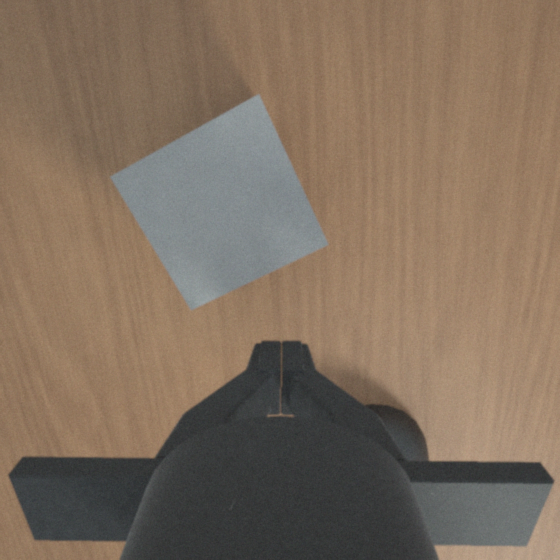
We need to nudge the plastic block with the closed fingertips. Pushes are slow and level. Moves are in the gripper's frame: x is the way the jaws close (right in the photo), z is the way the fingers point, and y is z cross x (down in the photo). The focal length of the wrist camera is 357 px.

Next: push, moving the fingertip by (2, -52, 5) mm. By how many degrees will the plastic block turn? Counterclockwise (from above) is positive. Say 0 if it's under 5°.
14

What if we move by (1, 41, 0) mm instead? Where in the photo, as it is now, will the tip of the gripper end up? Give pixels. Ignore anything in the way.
(282, 436)

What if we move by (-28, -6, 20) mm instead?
(219, 323)

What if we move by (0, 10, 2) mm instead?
(280, 378)
